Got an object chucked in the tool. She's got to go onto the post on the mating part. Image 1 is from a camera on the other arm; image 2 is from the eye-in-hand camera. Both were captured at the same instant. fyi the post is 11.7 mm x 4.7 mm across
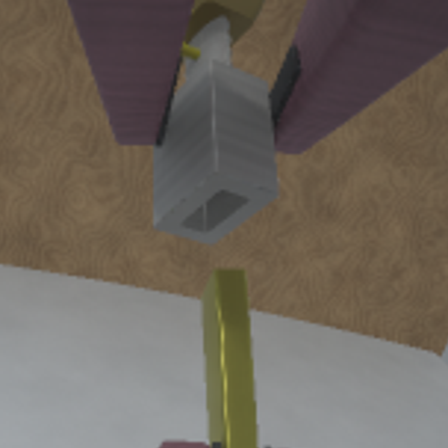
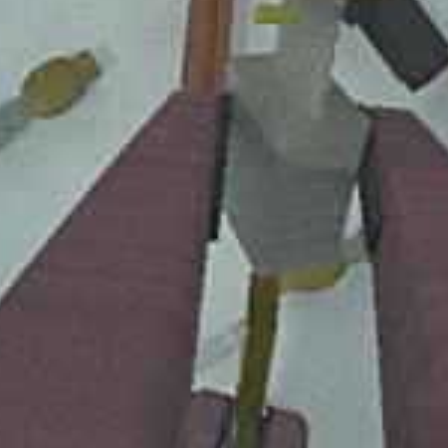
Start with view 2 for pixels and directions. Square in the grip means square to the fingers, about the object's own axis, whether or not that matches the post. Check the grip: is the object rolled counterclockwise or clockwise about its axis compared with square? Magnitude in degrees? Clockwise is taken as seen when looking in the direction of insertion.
counterclockwise, 22.4°

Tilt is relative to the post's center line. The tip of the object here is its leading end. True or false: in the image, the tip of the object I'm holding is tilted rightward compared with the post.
False

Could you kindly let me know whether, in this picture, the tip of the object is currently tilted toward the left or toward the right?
The tip is tilted toward the left.

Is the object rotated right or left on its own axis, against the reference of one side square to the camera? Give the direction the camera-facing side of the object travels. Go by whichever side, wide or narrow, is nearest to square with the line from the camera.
right

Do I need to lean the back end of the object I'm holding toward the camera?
Yes.

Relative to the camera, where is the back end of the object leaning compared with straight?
Away from the camera

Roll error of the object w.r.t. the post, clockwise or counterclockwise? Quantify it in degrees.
counterclockwise, 22.3°

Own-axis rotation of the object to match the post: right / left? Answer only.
left

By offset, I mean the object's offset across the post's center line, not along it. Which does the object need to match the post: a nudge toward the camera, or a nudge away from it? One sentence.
It needs a nudge toward the camera.

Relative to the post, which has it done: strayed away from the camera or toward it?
away
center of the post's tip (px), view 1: [222, 284]
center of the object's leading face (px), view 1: [213, 212]
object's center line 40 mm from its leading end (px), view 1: [206, 34]
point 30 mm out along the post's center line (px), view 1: [210, 117]
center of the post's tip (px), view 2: [263, 300]
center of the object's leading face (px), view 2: [272, 226]
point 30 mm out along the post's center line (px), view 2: [285, 146]
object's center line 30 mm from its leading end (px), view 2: [304, 38]
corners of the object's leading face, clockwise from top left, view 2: [212, 191], [285, 181], [338, 263], [256, 279]
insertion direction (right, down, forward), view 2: [-0.07, 0.82, 0.57]
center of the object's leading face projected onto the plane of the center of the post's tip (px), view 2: [263, 287]
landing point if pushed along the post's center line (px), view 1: [218, 290]

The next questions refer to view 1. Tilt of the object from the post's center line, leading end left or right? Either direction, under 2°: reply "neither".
neither
